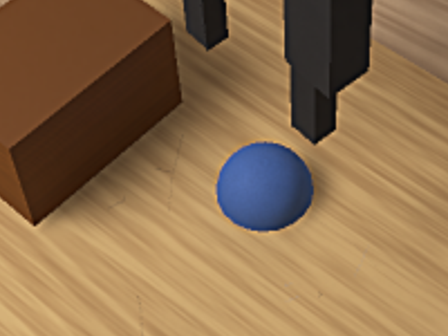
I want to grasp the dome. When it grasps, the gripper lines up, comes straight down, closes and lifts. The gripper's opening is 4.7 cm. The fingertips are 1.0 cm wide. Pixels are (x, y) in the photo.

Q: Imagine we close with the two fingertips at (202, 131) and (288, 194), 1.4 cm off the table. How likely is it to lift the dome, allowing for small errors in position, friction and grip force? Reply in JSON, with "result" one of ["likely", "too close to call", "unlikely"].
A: {"result": "unlikely"}
